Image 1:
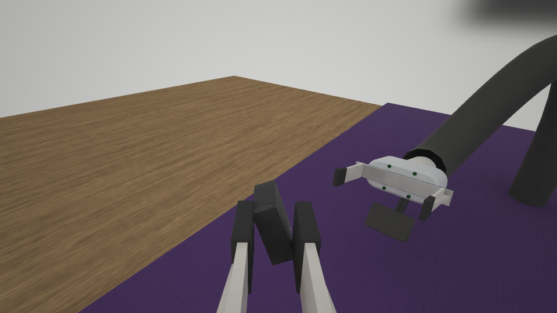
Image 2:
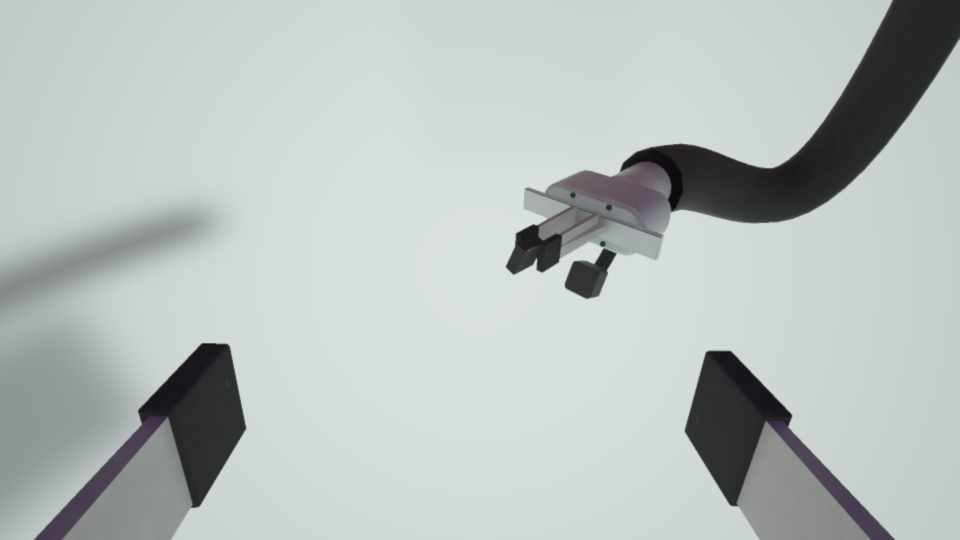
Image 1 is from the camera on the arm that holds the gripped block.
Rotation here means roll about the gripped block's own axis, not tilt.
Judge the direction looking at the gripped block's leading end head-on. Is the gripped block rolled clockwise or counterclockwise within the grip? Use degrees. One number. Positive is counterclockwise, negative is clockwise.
-20
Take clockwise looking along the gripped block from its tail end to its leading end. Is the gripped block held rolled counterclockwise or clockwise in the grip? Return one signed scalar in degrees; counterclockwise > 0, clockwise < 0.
20
